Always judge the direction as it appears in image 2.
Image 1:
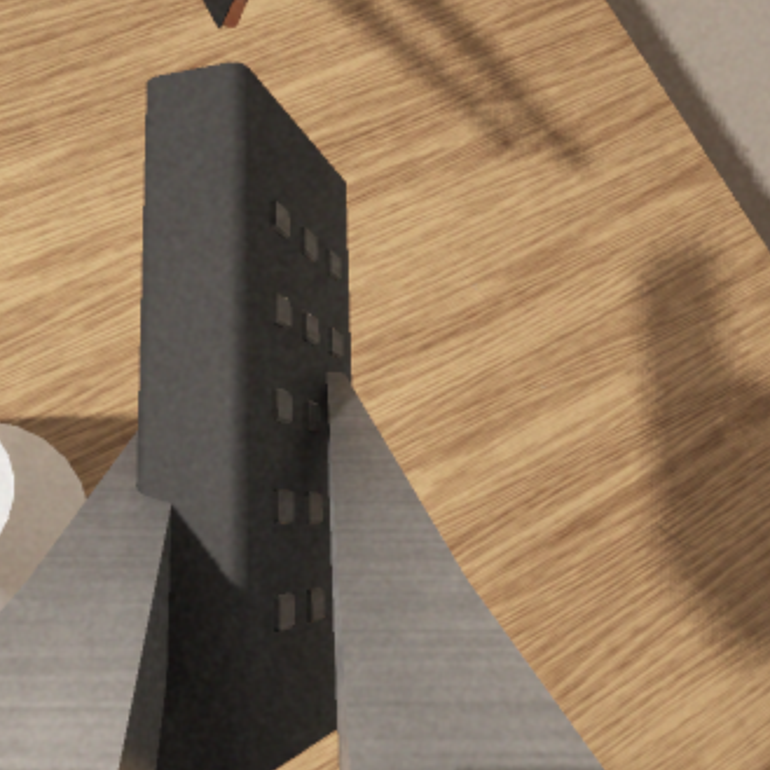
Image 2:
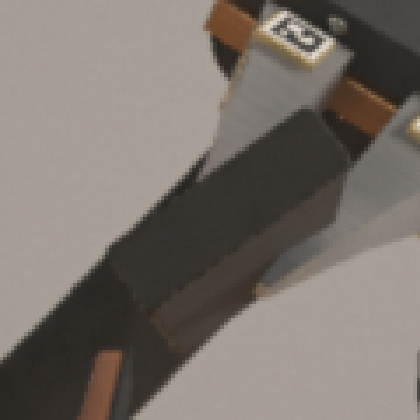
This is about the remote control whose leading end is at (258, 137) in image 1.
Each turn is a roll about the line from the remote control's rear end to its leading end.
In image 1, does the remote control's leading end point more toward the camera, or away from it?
away

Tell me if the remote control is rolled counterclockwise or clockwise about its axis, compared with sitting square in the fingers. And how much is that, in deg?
20° clockwise

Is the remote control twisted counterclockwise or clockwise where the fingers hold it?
clockwise

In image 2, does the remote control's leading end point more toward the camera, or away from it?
toward
